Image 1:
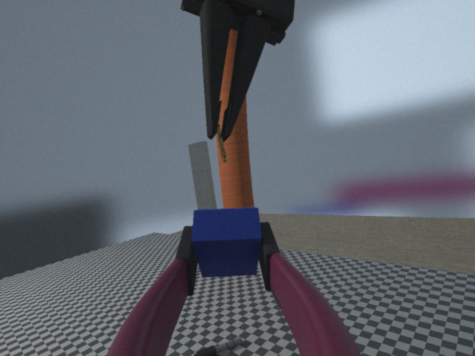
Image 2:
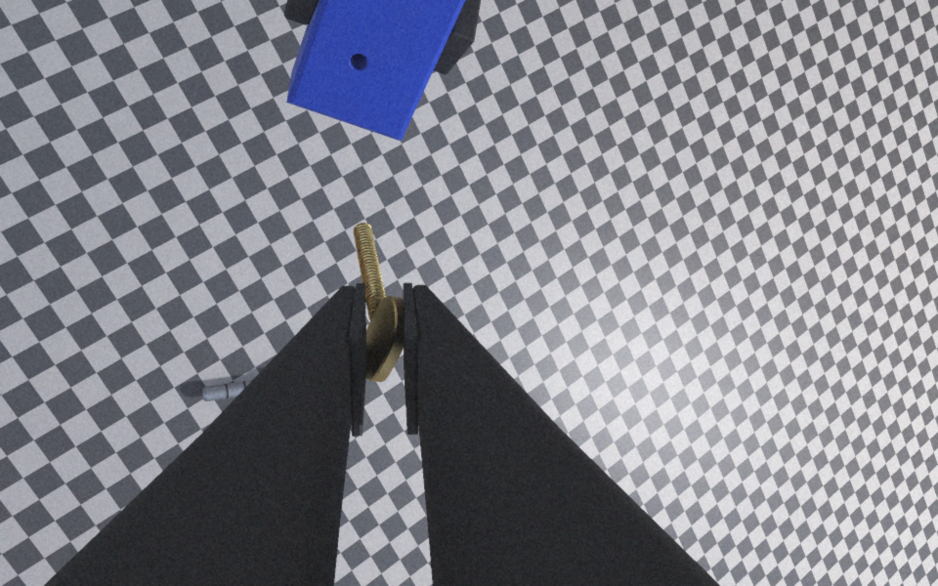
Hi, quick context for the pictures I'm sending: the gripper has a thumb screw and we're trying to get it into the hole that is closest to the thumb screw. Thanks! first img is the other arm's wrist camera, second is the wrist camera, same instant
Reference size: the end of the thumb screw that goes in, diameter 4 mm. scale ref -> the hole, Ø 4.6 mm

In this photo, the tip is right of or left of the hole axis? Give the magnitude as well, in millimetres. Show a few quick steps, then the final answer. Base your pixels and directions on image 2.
Tip at (362, 229), hole at (358, 62)
Gap along the axis ≈ 63.8 mm
Pushed straight in, it lands at (366, 79)
Its miss has a component of 8.3 px right
Scale that way ≈ 3.83 px/mm
Offset = 8.3 / 3.83 = 2.2 mm
Final answer: Right, 2.2 mm
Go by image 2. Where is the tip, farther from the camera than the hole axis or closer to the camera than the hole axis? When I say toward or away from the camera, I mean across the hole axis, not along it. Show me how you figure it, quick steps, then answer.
Image 2: tip at (362, 229), hole at (358, 62)
Image 1: tip at (224, 161), hole at (232, 233)
Let g be the gap along the axis, d the offset away from image 2's camera, and s the offset to the right in image 2
s ≈ 2.2 mm
In image 2 it looks 33.4 mm out along the axis: 0.46 g + 0.89 d - 0.01 s = 33.4
In image 1 it looks 54.7 mm out along the axis: 0.88 g - 0.44 d + 0.14 s = 54.7
Solving: g = 64.0 mm, d = 4.5 mm
Final answer: Farther
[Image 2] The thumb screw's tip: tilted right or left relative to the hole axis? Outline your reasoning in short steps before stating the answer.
Tip at (362, 229)
30 mm back along its center line: (382, 334)
If it were straight, that would be at (359, 332)
The difference has a component of 23.5 px right
At about 5.52 px/mm, that's 23.5 / 5.52 = 4.3 mm
Its back end leans asin(4.3 / 30) = 8° that way, so its tip points left
Final answer: Left
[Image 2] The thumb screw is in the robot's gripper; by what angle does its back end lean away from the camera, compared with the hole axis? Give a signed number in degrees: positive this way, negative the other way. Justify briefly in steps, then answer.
If it were straight, the thumb screw would be seen about 39° from end-on
It's seen about 41° from end-on
Its back end leans 41 - 39 = 2° farther from the camera, so its tip points closer to the camera
Final answer: 2
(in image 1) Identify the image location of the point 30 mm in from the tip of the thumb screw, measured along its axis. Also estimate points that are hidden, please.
(219, 134)
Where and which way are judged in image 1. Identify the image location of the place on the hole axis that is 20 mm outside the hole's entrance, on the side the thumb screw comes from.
(231, 205)
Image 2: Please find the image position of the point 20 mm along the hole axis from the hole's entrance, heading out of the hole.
(357, 101)
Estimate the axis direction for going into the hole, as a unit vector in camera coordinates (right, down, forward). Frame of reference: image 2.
[-0.08, -0.68, 0.73]
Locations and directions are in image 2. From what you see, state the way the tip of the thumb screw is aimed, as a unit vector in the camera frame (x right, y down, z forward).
[-0.22, -0.70, 0.68]
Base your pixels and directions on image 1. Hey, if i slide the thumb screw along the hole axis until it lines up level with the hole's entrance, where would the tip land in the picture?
(226, 236)
